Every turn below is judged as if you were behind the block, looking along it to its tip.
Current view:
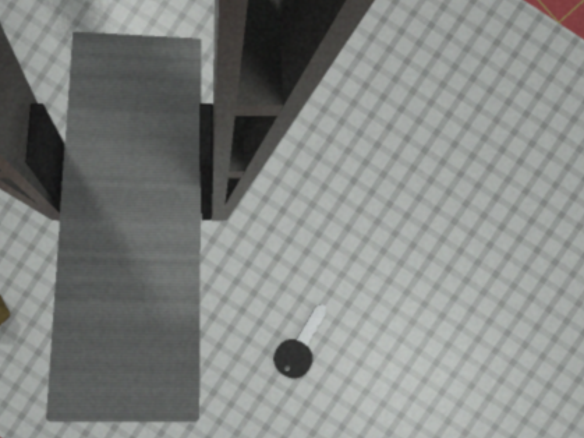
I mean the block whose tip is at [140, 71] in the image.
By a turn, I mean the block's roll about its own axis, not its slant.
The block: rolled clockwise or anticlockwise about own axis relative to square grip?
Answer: Clockwise
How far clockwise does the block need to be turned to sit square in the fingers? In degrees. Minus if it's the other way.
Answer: -5
